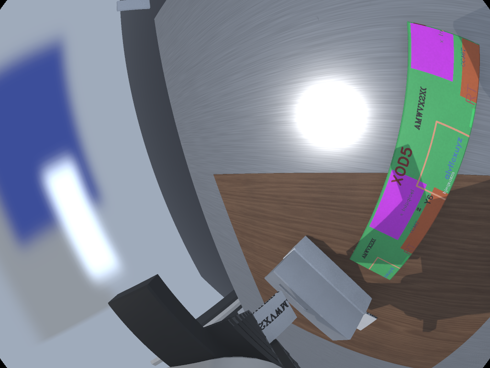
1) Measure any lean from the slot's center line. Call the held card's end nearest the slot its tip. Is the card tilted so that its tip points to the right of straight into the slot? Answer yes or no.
yes
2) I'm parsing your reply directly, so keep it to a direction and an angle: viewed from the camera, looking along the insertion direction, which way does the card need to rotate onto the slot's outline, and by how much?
counterclockwise 26°
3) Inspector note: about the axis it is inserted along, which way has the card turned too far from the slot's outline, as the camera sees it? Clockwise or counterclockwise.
clockwise
